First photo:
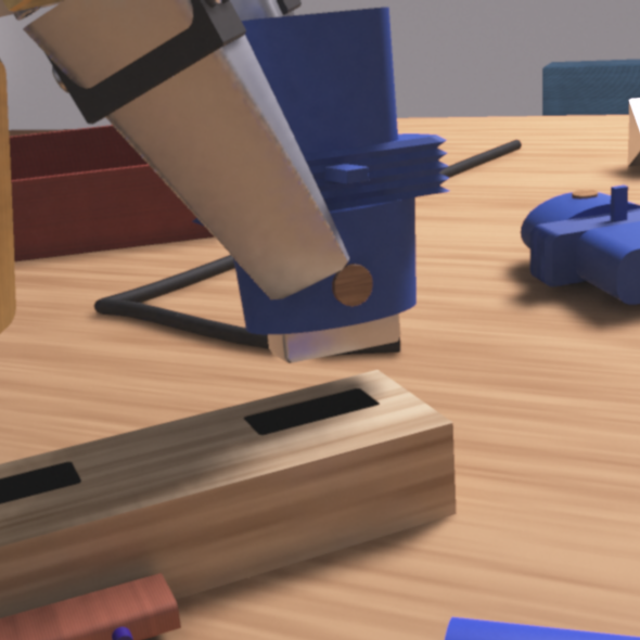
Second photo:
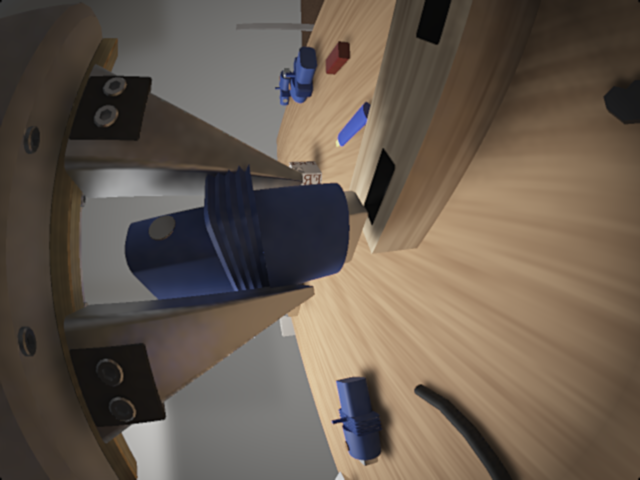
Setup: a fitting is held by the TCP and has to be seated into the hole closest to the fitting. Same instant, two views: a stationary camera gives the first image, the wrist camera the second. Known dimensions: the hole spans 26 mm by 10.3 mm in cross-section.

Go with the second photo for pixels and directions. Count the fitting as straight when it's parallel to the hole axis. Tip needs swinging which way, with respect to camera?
Toward the camera.

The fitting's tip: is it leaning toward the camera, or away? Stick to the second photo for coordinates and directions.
away

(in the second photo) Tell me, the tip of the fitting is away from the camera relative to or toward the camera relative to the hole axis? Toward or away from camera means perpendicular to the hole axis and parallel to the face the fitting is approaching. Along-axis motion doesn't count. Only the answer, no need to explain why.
Away

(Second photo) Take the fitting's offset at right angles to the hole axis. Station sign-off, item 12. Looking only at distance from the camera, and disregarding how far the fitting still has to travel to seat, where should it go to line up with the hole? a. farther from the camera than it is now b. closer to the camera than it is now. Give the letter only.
b

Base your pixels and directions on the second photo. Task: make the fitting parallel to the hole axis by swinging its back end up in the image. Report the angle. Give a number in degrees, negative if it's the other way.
5

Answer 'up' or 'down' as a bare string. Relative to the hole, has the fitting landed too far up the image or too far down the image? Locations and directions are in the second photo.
down

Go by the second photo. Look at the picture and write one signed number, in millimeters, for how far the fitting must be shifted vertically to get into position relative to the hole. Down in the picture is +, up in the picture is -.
-12.5 mm

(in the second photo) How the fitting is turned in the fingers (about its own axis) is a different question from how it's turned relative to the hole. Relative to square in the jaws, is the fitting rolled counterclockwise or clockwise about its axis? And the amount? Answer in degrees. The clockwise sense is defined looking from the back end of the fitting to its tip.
Counterclockwise, 32°
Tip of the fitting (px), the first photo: [335, 347]
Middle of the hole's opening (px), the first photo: [311, 410]
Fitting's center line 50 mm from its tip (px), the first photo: [312, 95]
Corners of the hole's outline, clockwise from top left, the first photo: [241, 417], [359, 387], [381, 404], [260, 436]
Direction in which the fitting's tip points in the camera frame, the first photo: [0.10, 0.95, 0.29]
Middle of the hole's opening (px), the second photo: [377, 188]
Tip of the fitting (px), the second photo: [353, 229]
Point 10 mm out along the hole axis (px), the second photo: [348, 189]
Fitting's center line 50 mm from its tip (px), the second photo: [193, 259]
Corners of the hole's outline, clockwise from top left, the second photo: [382, 146], [396, 166], [372, 226], [363, 205]
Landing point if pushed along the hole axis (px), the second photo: [377, 227]
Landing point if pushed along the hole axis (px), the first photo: [338, 386]

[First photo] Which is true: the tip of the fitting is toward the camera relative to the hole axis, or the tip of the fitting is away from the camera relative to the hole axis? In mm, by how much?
Away, 11.2 mm

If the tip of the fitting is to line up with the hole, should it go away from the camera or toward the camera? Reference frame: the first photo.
Toward

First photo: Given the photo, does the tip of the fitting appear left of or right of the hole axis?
Right
